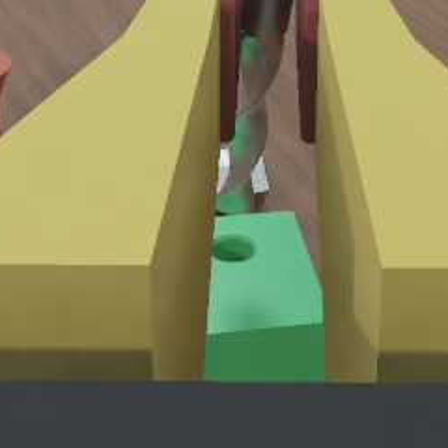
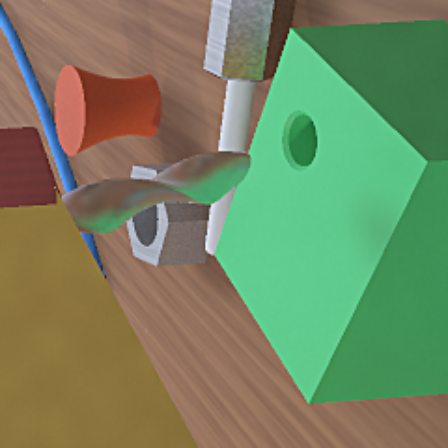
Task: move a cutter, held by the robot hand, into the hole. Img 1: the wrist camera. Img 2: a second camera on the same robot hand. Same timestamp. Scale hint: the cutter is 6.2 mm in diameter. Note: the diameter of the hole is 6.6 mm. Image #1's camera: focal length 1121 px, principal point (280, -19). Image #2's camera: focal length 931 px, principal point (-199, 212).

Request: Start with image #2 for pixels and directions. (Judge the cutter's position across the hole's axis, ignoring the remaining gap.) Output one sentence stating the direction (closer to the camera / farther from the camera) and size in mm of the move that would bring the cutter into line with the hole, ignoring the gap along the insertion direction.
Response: Move it 3.1 mm farther from the camera.
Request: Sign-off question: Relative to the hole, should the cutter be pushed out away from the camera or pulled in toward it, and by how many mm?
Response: Out away from the camera, 3.1 mm
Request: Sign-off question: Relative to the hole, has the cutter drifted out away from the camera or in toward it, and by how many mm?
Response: In toward the camera, 3.1 mm
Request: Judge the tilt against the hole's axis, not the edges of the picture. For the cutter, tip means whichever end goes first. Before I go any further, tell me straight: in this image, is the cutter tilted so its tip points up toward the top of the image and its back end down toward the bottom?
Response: Yes
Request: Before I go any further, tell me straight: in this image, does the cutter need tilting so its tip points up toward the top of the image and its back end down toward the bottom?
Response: No
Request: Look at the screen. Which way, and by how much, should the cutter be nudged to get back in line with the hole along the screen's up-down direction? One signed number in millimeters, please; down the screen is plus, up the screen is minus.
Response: -3.3 mm
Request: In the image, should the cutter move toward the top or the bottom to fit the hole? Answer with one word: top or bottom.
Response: top
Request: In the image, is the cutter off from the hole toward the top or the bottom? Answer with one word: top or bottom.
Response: bottom
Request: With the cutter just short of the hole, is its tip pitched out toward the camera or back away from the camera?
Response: Back away from the camera
